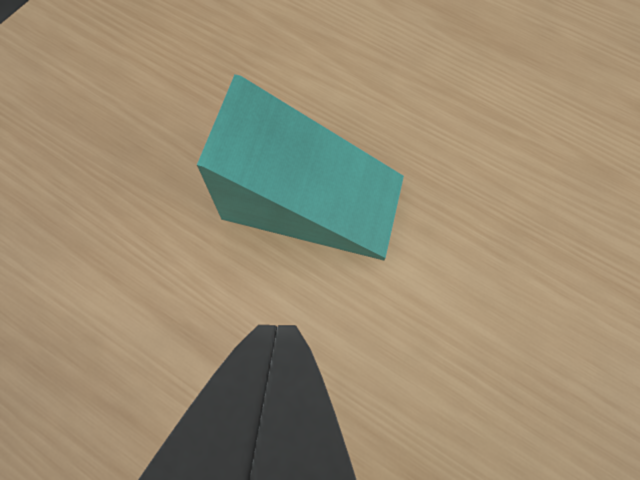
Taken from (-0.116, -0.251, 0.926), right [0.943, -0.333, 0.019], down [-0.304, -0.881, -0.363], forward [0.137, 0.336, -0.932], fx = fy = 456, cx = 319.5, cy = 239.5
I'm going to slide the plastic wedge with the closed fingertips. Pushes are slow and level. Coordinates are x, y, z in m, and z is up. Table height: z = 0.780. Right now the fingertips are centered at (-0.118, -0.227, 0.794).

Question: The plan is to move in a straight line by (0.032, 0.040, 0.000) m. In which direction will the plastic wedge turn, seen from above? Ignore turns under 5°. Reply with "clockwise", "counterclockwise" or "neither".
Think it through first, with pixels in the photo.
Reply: The push goes from (277, 335) to (333, 187).
In the photo, it goes mostly up.
The center of mass is at (290, 176).
The push's line passes right of the center of mass.
Pushing up, right of the center of mass, turns it counterclockwise.
Answer: counterclockwise
